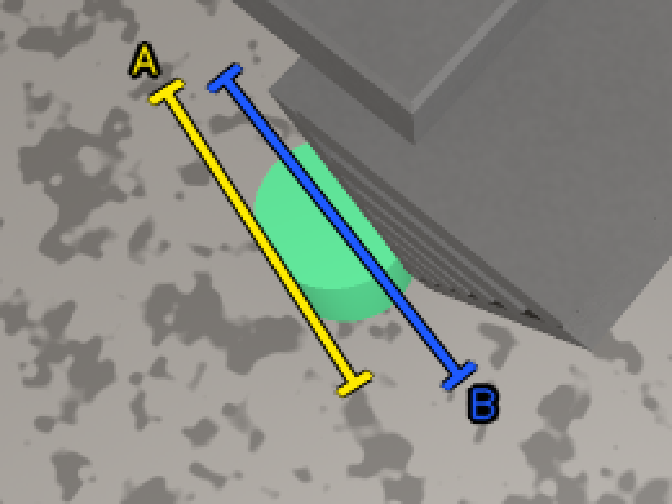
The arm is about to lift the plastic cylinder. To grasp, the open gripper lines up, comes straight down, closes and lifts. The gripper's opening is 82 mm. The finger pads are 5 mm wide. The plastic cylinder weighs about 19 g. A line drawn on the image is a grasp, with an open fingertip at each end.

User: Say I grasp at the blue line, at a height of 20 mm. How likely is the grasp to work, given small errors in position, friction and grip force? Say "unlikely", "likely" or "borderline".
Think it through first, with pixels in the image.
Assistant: Open fingertips: [224, 78] and [459, 376]
Way in: clear.
The fingers overlap it by 5 mm from their tips.
Width at the pads: 31 mm
Once gripped, the pads press on it head-on.
Weight: about 19 g
Center of mass: [340, 234], 0 mm horizontally from the middle of where it's gripped
The pads can hold that.
Answer: likely
